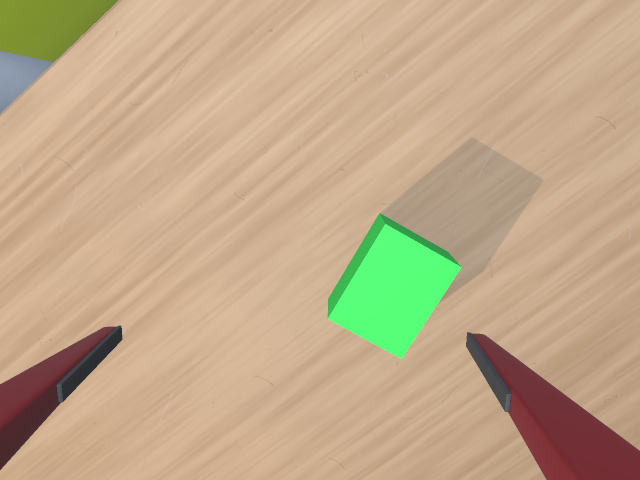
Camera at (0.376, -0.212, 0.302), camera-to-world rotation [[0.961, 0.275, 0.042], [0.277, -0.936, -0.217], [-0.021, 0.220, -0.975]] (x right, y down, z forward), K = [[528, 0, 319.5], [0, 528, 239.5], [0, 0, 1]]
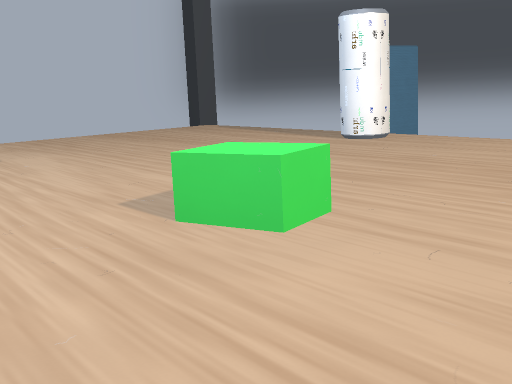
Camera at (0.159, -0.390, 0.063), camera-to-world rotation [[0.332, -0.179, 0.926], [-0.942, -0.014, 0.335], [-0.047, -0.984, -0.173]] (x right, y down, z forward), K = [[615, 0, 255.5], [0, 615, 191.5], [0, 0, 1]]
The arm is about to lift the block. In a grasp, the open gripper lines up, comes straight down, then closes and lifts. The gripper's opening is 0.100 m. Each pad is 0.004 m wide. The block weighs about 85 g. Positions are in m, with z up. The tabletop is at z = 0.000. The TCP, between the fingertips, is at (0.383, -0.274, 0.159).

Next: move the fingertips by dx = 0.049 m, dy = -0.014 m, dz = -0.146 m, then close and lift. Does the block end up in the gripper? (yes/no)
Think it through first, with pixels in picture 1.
Open fingertips: (300, 277) and (476, 280)
Their height above the table: 0.013 m
Way in: clear.
The fingers overlap it by 0.020 m from their tips.
Width at the pads: 0.054 m
Once gripped, the pads press on it about 25° from head-on.
Weight: about 85 g
Center of mass: (390, 283), 0.002 m horizontally from the middle of where it's gripped
The pads can hold that.
Answer: yes

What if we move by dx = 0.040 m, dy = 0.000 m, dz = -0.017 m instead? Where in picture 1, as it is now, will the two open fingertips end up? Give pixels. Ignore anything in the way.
(261, 345) and (571, 351)

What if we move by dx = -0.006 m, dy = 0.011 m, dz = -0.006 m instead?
(117, 284) and (453, 290)

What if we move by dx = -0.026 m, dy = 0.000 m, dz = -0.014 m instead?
(60, 293) and (377, 299)

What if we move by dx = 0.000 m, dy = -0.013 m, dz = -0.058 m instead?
(171, 305) and (418, 310)

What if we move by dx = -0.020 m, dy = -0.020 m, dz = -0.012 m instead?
(62, 358) and (375, 365)

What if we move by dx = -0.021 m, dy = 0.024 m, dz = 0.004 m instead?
(56, 240) and (424, 246)

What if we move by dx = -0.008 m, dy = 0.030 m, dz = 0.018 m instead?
(85, 243) and (493, 250)

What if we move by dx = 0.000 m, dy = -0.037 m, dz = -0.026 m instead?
(130, 397) and (411, 403)
